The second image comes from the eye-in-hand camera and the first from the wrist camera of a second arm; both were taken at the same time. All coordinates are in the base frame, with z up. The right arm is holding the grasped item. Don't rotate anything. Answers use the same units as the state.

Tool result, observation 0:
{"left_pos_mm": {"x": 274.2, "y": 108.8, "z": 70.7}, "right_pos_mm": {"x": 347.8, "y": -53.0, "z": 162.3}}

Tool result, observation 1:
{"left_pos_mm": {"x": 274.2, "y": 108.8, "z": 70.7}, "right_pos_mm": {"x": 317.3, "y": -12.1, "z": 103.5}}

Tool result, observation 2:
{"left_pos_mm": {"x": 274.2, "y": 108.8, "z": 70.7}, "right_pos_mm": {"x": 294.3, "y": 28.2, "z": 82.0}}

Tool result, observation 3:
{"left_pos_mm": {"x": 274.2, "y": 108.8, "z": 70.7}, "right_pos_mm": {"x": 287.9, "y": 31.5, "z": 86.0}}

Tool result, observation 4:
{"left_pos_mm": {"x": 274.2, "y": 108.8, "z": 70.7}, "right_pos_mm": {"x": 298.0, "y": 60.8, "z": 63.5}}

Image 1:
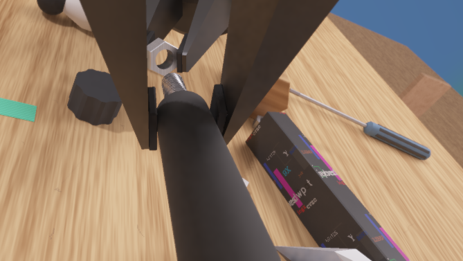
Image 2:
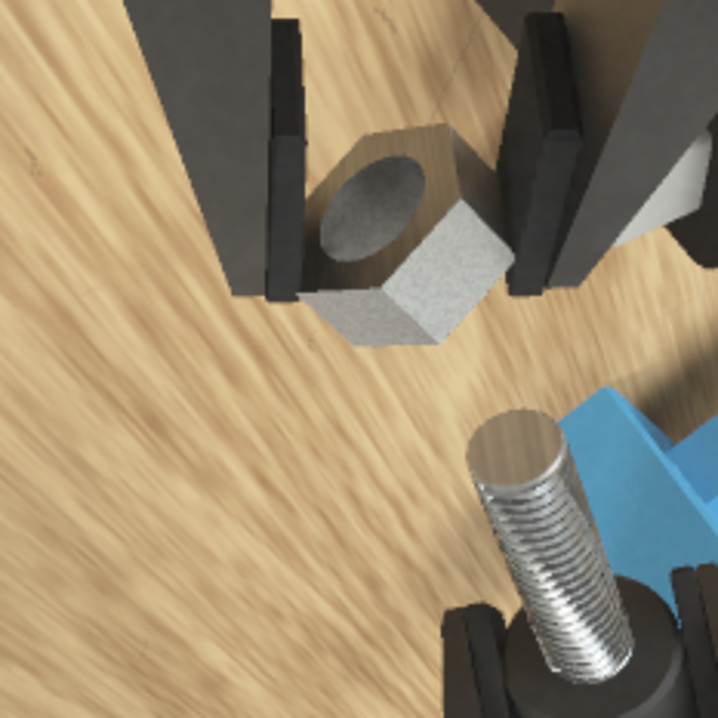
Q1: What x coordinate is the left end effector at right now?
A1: 274.2
